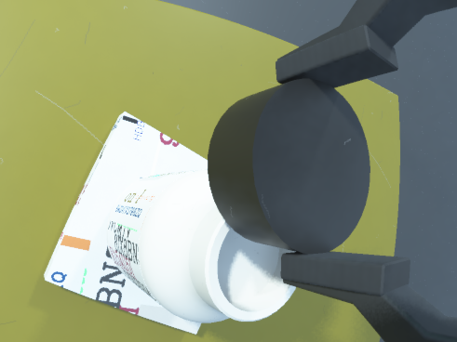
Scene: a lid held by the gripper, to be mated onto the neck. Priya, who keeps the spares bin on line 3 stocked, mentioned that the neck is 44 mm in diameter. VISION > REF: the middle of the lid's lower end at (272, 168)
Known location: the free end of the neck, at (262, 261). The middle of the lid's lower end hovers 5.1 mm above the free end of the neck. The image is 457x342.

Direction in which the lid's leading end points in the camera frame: [-0.41, -0.08, 0.91]
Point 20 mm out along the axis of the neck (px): (303, 273)
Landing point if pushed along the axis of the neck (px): (262, 169)
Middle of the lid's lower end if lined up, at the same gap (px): (271, 264)

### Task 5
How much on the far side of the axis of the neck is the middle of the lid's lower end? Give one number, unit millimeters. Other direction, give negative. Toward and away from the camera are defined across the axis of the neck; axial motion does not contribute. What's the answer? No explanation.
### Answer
-4.5

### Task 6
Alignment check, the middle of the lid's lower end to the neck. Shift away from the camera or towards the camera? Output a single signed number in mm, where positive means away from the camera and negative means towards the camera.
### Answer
4.5

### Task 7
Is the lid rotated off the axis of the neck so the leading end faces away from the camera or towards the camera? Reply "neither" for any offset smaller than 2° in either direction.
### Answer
neither
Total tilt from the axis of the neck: 0°
